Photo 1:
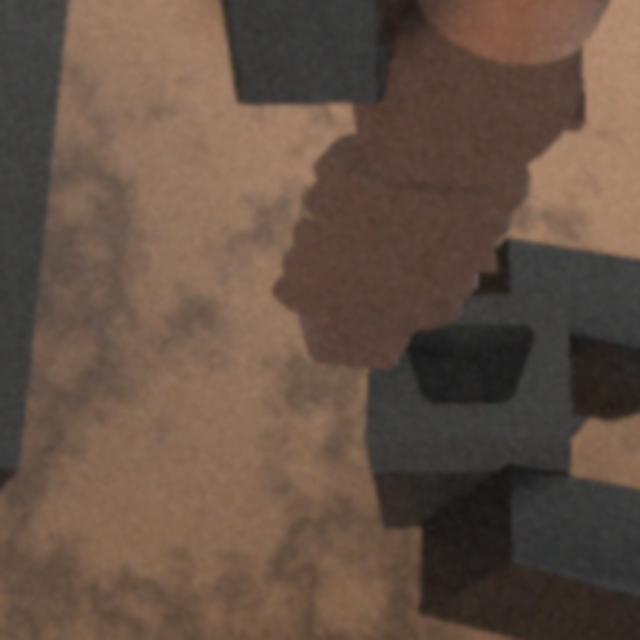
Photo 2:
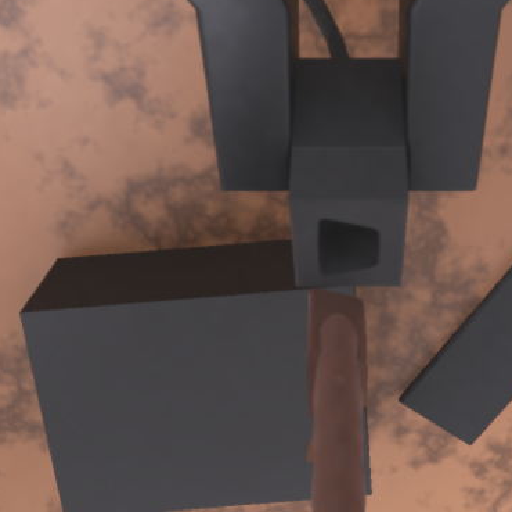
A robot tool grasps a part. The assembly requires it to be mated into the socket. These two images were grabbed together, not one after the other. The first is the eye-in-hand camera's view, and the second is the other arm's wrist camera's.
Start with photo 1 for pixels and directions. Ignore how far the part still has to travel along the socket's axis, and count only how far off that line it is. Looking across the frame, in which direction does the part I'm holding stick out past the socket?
To the left.
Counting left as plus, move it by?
-9.8 mm
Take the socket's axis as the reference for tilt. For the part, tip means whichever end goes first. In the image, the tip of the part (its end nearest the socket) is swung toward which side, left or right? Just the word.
left
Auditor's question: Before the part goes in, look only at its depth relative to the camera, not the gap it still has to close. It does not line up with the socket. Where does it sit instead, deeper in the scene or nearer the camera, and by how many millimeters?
Deeper in the scene, 3.1 mm
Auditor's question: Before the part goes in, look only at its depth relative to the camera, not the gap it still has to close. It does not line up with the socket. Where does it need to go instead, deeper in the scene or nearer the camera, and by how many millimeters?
Nearer the camera, 3.1 mm
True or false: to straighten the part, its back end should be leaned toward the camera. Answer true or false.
false
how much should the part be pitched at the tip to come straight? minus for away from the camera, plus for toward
+4°
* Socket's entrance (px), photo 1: x=468, y=363
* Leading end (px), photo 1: x=353, y=331
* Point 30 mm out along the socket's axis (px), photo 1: x=455, y=203
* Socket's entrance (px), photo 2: x=348, y=248
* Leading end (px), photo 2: x=337, y=320
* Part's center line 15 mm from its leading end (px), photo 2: x=337, y=422
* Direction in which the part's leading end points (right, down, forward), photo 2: [-0.02, -0.50, 0.86]
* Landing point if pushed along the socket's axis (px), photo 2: x=337, y=292
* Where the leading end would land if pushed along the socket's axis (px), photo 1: x=357, y=349
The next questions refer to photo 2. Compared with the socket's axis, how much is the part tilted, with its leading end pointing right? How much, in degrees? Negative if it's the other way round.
-1
